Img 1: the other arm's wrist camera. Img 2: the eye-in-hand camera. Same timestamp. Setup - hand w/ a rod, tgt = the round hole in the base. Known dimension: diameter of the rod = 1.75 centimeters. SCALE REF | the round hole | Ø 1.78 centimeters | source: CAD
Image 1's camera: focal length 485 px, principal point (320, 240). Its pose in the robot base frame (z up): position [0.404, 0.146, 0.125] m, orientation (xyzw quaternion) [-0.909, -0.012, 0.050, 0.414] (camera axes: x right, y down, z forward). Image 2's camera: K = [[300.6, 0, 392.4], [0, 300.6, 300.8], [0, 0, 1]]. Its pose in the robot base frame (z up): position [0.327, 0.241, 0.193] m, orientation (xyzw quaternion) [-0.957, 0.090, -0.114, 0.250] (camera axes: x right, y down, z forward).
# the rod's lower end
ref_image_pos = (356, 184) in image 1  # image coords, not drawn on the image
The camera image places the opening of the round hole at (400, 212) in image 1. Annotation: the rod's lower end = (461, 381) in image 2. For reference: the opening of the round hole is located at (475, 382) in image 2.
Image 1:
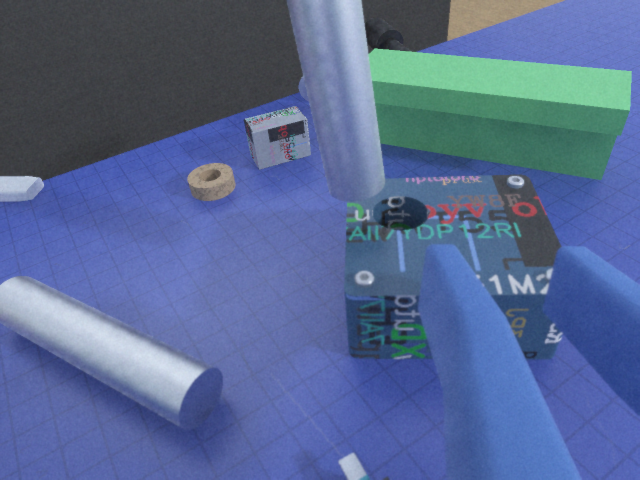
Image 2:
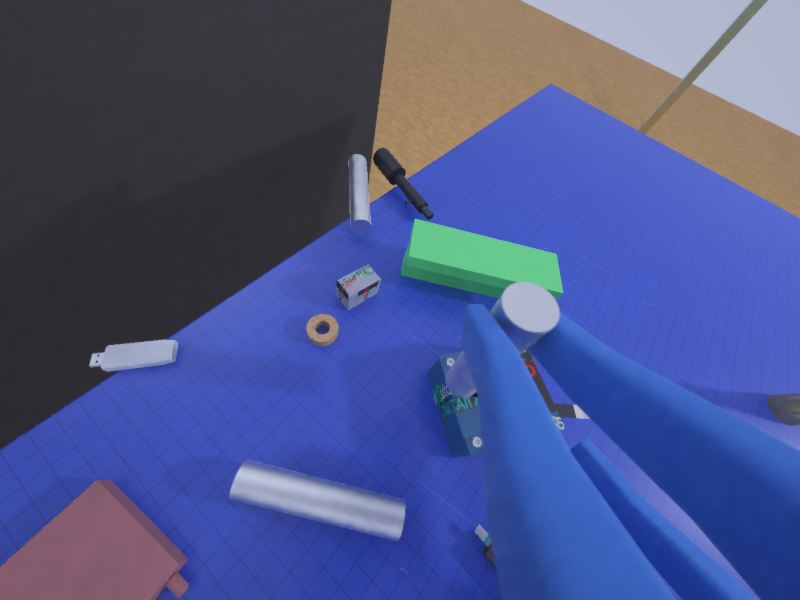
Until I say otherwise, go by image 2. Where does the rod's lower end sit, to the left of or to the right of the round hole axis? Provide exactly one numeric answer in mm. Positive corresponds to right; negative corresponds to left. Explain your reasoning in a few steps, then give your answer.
Tip at (461, 381), round hole at (475, 382)
Gap along the axis ≈ 11.1 mm
Pushed straight in, it lands at (454, 386)
Its miss has a component of 21.6 px left
Scale that way ≈ 1.64 px/mm
Offset = 21.6 / 1.64 = 13.2 mm
=> -13.2
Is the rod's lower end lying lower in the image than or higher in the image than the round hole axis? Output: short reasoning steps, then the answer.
Tip at (461, 381), round hole at (475, 382)
Gap along the axis ≈ 11.1 mm
Pushed straight in, it lands at (454, 386)
Its miss has a component of 5.3 px toward the bottom of the picture
Scale that way ≈ 1.74 px/mm
Offset = 5.3 / 1.74 = 3.0 mm
=> lower
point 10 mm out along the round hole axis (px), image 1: (401, 186)
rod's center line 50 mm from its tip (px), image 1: (326, 14)
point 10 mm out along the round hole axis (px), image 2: (482, 377)
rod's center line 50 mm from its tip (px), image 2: (493, 346)
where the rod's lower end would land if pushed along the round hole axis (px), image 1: (357, 213)
